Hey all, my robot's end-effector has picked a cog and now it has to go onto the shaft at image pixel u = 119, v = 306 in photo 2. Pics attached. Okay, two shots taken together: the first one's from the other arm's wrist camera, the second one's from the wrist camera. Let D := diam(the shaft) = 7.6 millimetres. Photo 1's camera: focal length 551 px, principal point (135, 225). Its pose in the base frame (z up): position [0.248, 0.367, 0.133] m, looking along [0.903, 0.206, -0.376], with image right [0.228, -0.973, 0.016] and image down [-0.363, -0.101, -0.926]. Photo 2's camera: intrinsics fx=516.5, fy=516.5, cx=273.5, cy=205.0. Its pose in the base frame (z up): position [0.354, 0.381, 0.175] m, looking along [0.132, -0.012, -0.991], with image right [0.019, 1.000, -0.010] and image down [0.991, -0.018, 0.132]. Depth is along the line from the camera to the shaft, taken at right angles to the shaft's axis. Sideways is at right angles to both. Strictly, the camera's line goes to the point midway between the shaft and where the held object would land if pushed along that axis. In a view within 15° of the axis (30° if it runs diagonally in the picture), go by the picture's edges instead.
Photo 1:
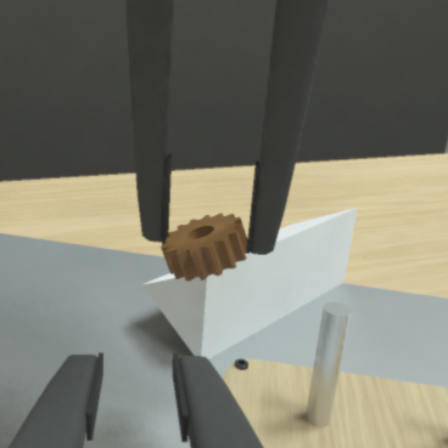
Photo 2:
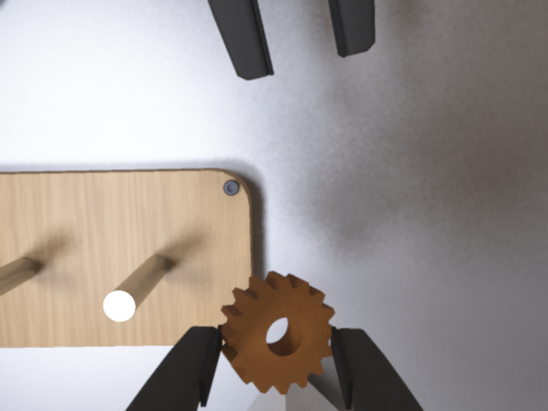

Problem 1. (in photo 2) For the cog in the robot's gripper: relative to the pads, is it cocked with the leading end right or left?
left
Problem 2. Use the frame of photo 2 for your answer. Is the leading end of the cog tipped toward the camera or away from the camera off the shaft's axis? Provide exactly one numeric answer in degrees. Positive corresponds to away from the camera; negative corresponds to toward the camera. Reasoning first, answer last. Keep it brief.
Leading end at (270, 325)
10 mm back along its center line: (286, 338)
If it were straight, that would be at (269, 342)
The difference has a component of 9.9 px toward the camera
At about 4.69 px/mm, that's 9.9 / 4.69 = 2.1 mm
Its tail end leans asin(2.1 / 10) = 12° that way, so its leading end points away from the camera
=> +12
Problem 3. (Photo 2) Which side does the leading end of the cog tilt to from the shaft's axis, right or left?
left
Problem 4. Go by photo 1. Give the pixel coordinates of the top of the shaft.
(337, 308)
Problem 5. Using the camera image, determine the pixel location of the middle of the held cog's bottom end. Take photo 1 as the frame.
(209, 258)
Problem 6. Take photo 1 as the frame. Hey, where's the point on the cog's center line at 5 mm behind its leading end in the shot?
(204, 244)
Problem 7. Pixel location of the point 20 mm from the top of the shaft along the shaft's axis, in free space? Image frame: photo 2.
(89, 337)
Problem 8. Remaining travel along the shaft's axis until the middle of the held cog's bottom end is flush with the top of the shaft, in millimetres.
10.5 mm
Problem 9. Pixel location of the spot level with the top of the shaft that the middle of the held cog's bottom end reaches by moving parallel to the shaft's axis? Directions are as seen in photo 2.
(271, 309)
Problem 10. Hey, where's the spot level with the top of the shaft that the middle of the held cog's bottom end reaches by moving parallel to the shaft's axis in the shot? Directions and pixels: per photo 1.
(207, 290)
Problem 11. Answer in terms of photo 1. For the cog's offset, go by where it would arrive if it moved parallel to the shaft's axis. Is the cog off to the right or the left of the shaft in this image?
The left
